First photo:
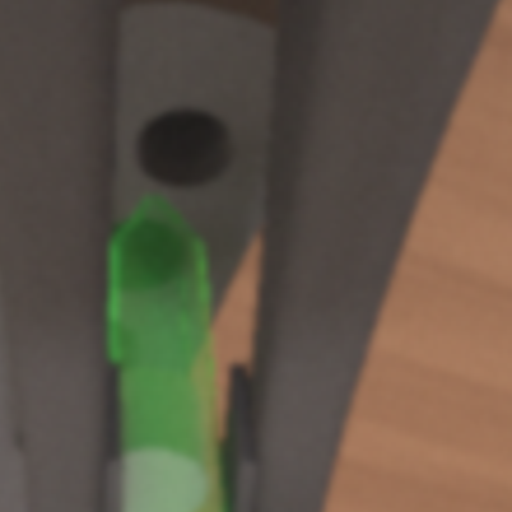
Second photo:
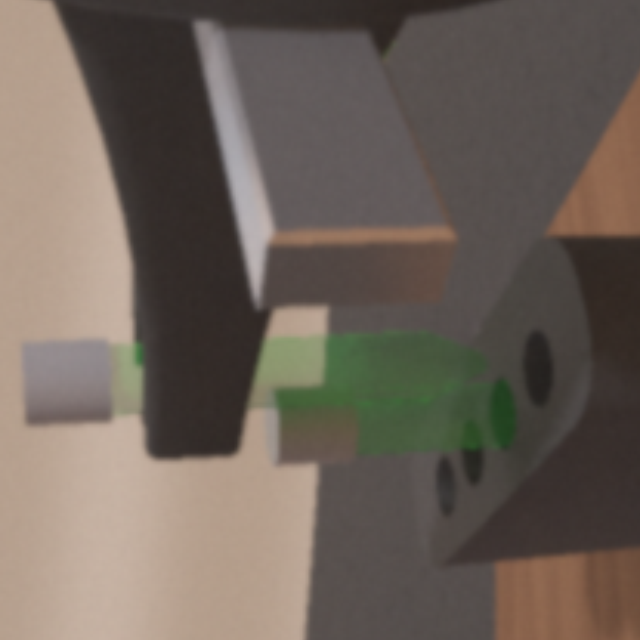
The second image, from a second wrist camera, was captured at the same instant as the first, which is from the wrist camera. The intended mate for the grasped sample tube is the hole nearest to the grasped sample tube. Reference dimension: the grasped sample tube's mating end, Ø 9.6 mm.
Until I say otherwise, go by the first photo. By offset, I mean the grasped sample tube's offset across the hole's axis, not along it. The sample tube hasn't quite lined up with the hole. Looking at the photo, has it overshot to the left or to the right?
It has overshot to the left.

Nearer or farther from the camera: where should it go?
nearer

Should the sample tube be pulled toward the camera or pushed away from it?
pulled

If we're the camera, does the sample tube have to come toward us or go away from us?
toward us
